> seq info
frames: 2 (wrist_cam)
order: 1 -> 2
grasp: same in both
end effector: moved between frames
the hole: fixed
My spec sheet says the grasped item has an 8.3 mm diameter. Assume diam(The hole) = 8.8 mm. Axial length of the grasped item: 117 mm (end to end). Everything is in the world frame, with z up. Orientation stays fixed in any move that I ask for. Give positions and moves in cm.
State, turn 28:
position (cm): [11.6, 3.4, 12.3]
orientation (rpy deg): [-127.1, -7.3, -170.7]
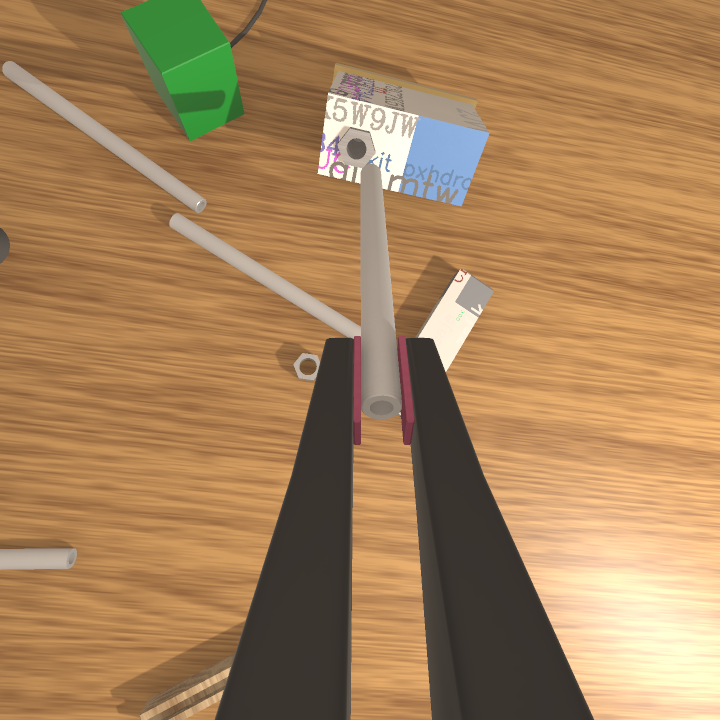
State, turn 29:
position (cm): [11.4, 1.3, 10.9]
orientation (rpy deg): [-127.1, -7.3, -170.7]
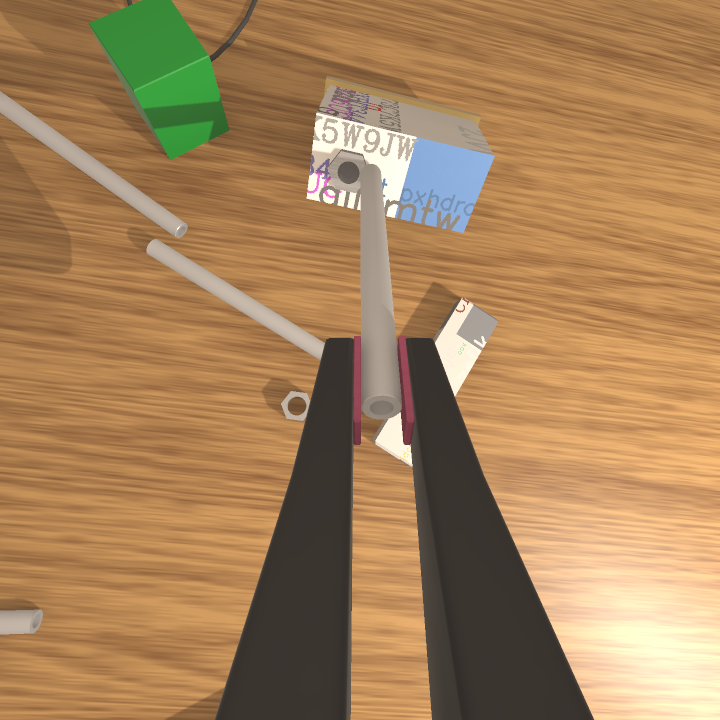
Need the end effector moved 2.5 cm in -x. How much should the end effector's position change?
[-2.5, 0.0, 0.0]
